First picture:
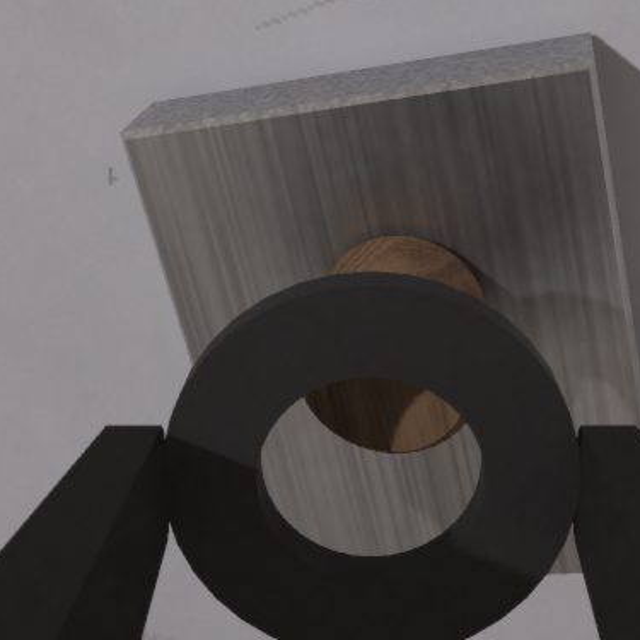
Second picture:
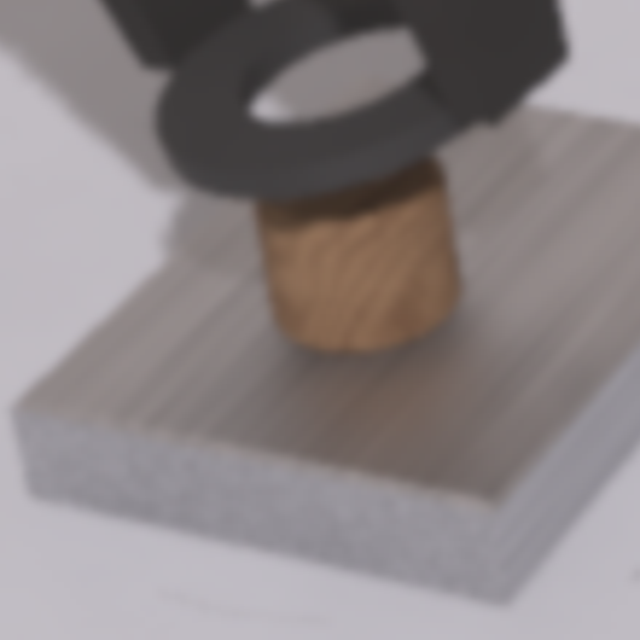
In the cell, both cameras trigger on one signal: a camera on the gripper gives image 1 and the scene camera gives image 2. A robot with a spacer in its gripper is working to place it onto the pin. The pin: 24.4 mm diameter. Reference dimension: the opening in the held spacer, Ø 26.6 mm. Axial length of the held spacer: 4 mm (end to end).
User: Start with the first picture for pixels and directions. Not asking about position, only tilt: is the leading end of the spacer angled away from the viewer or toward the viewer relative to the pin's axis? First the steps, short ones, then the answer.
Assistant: Leading end at (371, 460)
10 mm back along its center line: (370, 511)
If it were straight, that would be at (356, 519)
The difference has a component of 10.5 px toward the viewer
At about 7.09 px/mm, that's 10.5 / 7.09 = 1.5 mm
Its rear end leans asin(1.5 / 10) = 9° that way, so its leading end points away from the viewer
Answer: away
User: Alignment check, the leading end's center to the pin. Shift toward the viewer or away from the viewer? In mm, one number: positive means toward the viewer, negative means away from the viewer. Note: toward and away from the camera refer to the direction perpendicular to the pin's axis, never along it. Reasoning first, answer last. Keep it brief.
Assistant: The first picture: leading end at (371, 460), pin at (384, 383)
The second picture: leading end at (353, 88), pin at (347, 175)
Let g be the gap along the axis, d the offset away from the first picture's camera, and s the offset to the right in the first picture
s ≈ 0.6 mm
In the first picture it looks 9.0 mm out along the axis: 0.59 g + 0.81 d = 9.0
In the second picture it looks 10.6 mm out along the axis: 0.86 g + 0.26 d + 0.44 s = 10.6
Solving: g = 11.1 mm, d = 3.0 mm
Answer: 3.0
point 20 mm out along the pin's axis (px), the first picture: (358, 490)
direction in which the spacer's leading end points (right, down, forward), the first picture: [0.00, -0.23, 0.97]
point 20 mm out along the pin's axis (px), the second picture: (325, 37)
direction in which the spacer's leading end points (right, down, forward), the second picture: [0.25, 0.83, 0.49]
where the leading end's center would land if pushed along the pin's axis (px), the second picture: (364, 164)
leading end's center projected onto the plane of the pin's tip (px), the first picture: (384, 404)
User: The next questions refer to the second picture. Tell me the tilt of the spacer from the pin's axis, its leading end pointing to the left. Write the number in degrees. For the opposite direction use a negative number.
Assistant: -11
